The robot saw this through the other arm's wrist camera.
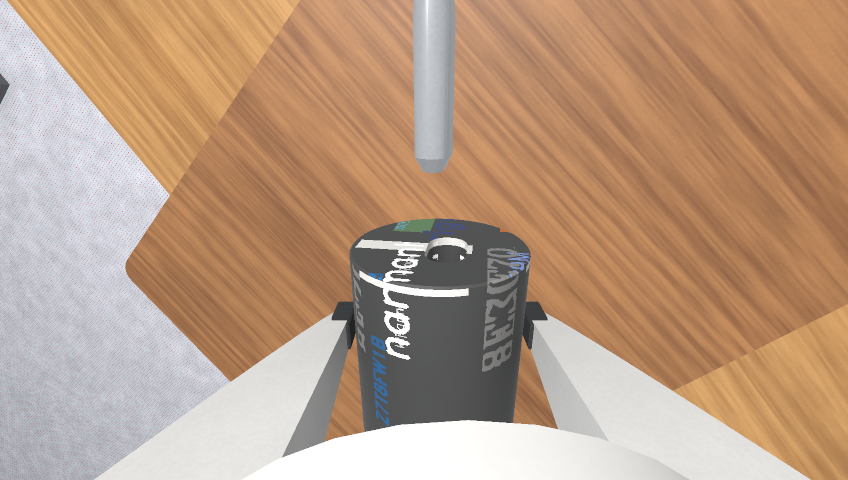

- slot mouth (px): (446, 249)
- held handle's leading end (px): (434, 169)
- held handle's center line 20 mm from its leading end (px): (434, 91)
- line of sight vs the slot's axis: 68°
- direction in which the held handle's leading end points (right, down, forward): [0.00, 0.93, 0.36]
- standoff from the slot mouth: 23.3 mm
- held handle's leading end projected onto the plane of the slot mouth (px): (433, 248)
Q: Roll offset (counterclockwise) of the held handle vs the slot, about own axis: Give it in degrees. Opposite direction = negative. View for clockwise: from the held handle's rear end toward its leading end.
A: -4
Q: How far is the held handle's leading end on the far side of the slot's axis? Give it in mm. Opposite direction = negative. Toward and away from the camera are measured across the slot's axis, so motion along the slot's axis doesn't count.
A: +0.6
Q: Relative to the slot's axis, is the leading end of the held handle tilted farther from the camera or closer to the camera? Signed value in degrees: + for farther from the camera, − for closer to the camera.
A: 0
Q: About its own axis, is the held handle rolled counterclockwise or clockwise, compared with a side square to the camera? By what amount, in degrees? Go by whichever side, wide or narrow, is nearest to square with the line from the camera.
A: 11° clockwise
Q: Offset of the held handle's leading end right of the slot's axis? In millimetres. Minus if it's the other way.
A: -3.8
